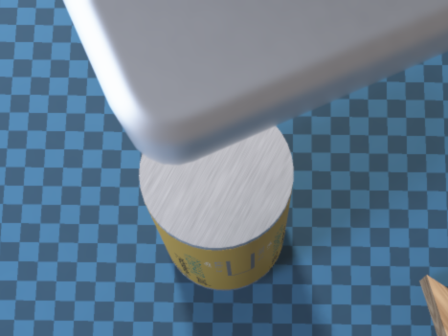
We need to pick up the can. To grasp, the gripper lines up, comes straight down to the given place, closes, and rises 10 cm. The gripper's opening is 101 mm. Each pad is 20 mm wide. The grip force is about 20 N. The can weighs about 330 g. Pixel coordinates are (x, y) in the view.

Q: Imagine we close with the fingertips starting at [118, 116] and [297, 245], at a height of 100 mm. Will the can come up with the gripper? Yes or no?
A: Yes
